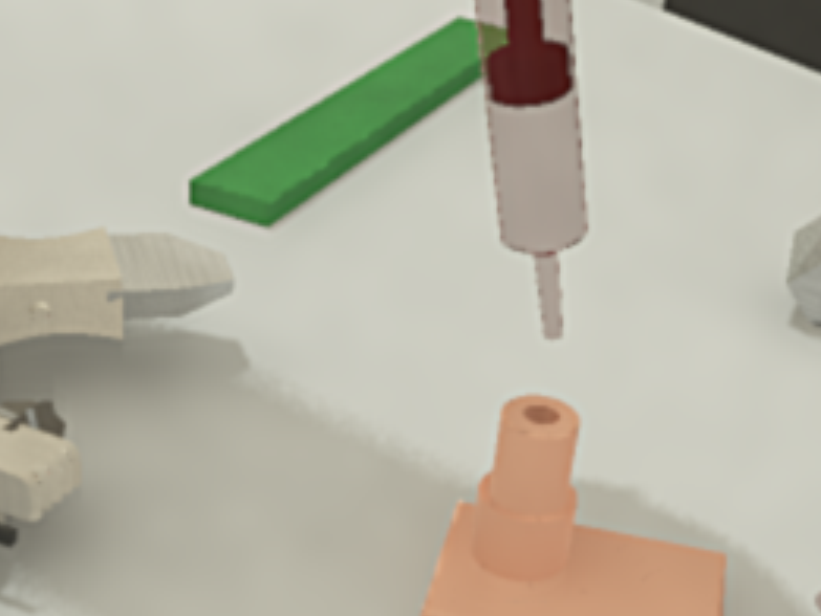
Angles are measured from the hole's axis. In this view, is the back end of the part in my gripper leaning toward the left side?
Yes

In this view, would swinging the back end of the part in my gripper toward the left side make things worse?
Yes
